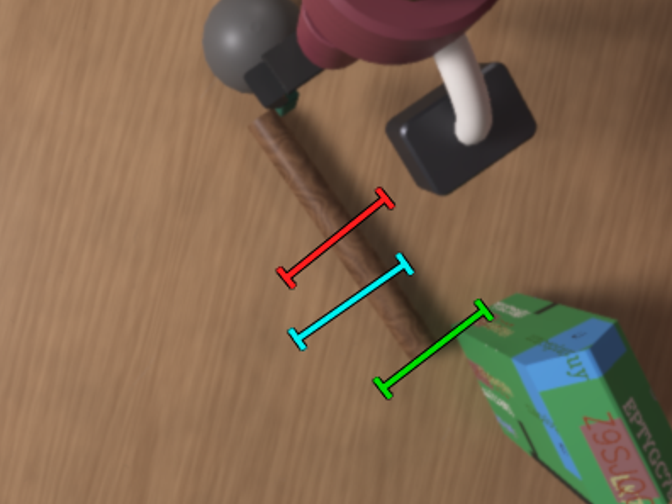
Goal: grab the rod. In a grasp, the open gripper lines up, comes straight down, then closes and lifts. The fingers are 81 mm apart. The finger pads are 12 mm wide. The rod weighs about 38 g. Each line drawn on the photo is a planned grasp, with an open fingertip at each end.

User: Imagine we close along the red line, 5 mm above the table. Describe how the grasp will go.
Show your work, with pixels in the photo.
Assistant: Open fingertips: [286, 277] and [385, 198]
Way in: clear.
The fingers overlap it by 16 mm from their tips.
Width at the pads: 21 mm
Once gripped, the pads press on it head-on.
Weight: about 38 g
Center of mass: [342, 233], 0 mm horizontally from the middle of where it's gripped
The pads can hold that.
Answer: It's held firmly, and lifts cleanly.
